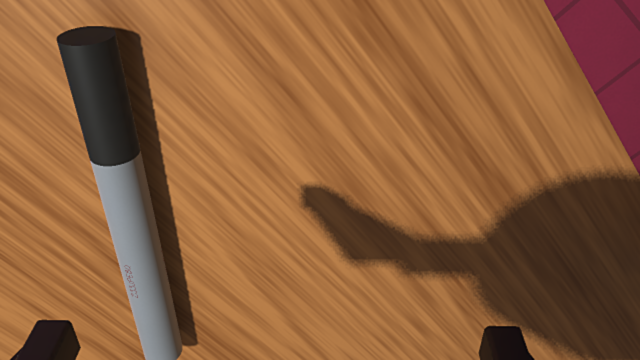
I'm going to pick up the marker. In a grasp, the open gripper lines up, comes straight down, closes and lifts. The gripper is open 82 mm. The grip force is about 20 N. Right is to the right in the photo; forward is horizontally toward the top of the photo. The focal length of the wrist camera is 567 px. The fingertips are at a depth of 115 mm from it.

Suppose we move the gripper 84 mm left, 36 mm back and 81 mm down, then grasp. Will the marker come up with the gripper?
Yes.

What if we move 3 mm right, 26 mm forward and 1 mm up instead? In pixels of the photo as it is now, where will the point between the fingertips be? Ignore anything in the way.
(288, 244)
